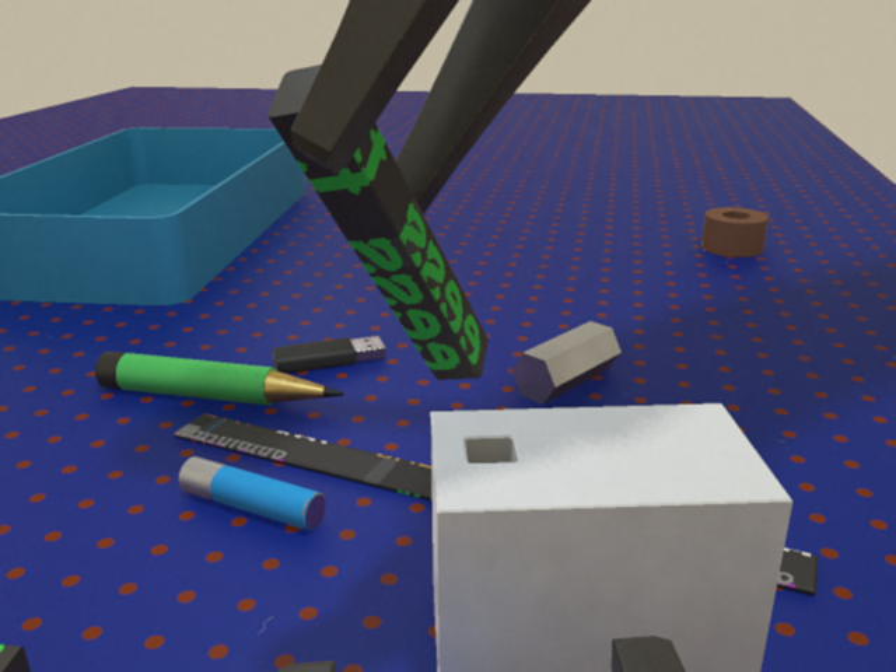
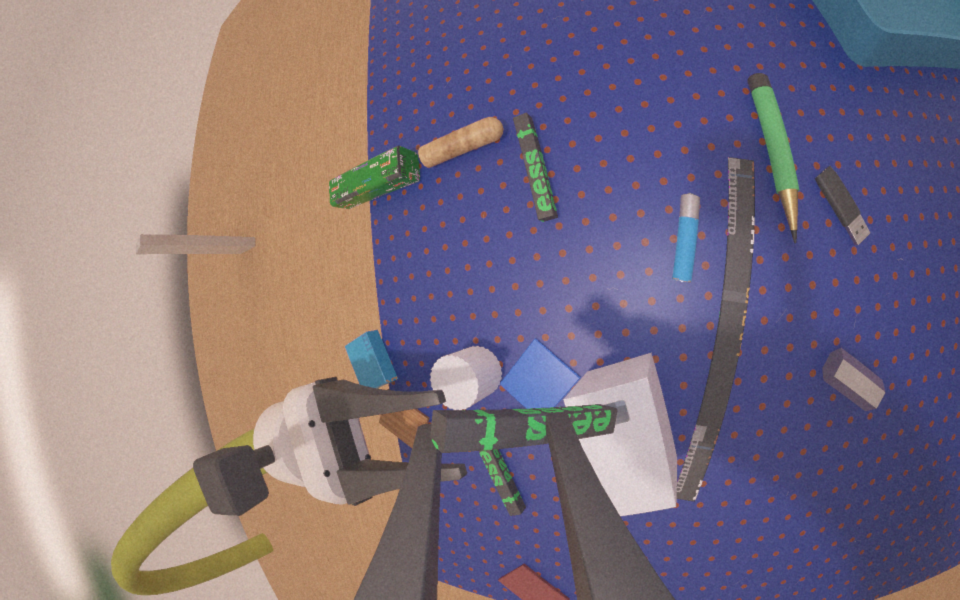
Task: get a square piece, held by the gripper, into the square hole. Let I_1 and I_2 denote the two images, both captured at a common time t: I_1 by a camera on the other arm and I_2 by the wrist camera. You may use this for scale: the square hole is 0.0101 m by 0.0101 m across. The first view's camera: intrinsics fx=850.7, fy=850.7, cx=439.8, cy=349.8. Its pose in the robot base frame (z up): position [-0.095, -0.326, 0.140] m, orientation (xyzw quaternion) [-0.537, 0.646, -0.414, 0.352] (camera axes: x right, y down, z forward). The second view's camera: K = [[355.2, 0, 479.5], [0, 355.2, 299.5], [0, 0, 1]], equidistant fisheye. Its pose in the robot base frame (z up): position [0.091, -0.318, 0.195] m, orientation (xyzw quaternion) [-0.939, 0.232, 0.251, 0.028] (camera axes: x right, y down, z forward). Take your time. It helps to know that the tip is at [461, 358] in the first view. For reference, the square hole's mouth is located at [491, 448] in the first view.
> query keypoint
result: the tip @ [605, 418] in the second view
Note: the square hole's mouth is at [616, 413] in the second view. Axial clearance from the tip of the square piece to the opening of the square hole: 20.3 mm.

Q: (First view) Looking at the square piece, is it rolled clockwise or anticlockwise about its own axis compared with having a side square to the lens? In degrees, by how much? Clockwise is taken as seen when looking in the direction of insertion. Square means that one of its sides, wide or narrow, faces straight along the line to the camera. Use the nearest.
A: clockwise, 33.9°
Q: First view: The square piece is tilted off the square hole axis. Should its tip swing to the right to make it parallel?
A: no
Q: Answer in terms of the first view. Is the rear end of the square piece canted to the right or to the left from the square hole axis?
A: left
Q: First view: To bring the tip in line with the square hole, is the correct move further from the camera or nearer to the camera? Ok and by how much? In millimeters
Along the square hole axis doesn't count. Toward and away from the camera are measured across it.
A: 0 mm
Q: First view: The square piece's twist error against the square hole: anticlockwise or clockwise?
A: The twist error is clockwise.
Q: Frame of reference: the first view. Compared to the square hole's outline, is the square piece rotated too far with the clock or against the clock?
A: with
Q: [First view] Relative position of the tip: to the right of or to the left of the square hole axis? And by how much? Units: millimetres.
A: left, 6 mm
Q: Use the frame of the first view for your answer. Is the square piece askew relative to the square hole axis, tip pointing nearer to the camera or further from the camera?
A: further
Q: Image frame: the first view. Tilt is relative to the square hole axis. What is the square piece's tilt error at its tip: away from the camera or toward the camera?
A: The tip is off by 29.5° away from the camera.
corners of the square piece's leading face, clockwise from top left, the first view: [443, 339], [489, 336], [481, 378], [434, 380]
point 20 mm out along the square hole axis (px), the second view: [608, 432]
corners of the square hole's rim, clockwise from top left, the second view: [601, 405], [624, 400], [630, 421], [607, 426]
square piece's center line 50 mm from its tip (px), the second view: [489, 429]
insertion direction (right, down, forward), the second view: [0.48, -0.06, 0.87]
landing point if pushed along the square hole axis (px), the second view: [613, 400]
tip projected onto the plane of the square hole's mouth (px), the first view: [461, 448]
